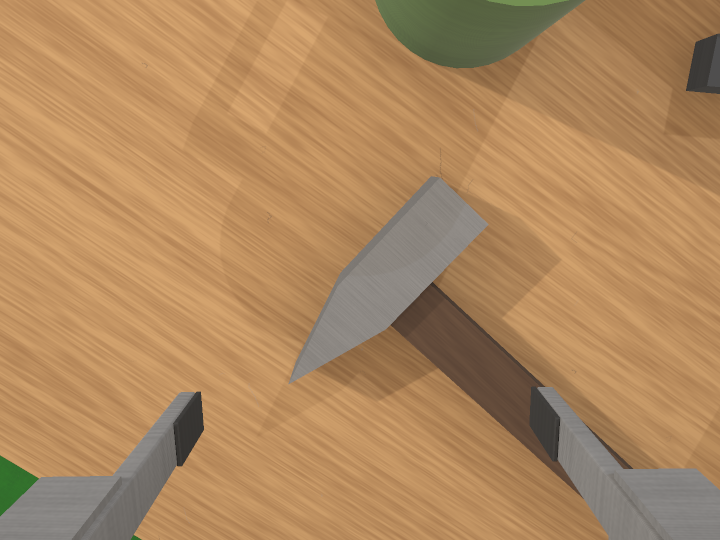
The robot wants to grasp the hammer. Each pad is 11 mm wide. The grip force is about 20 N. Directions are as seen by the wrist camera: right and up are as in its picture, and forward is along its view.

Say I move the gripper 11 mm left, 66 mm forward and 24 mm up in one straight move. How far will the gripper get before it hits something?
All the way
